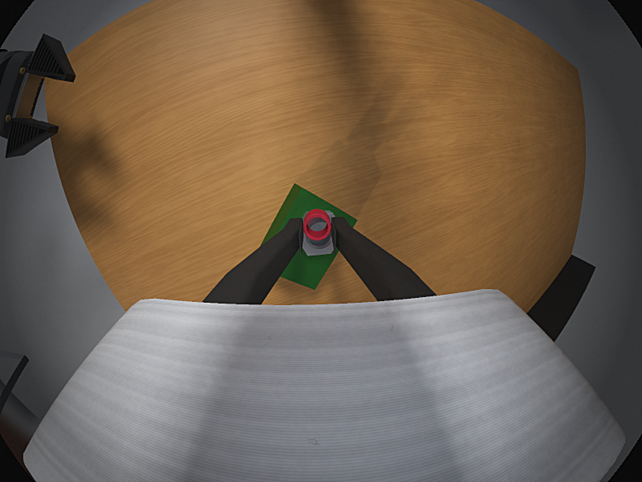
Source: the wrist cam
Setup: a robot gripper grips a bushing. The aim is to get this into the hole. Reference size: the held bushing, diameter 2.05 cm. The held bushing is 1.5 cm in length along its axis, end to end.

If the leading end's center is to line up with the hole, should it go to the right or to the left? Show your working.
Leading end at [317, 221], hole at [320, 235]
Gap along the axis ≈ 4.0 mm
Pushed straight in, it lands at [315, 220]
Its miss has a component of 4.8 px to the left
Scale that way ≈ 1.19 px/mm
Offset = 4.8 / 1.19 = 4.0 mm
Final answer: right

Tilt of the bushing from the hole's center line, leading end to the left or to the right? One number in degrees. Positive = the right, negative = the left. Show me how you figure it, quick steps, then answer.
Leading end at [317, 221]
10 mm back along its center line: [317, 225]
If it were straight, that would be at [320, 225]
The difference has a component of 3.5 px to the left
At about 1.3 px/mm, that's 3.5 / 1.3 = 2.7 mm
Its tail end leans asin(2.7 / 10) = 16° that way, so its leading end points to the right
Final answer: +16

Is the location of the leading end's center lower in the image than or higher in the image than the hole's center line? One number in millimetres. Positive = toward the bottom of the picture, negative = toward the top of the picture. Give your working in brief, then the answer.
Leading end at [317, 221], hole at [320, 235]
Gap along the axis ≈ 4.0 mm
Pushed straight in, it lands at [315, 220]
Its miss has a component of 15.2 px toward the top of the picture
Scale that way ≈ 1.18 px/mm
Offset = 15.2 / 1.18 = 12.9 mm
Final answer: -12.9

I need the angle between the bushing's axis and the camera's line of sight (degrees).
16

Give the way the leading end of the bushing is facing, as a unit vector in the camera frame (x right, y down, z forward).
[-0.02, -0.36, 0.93]
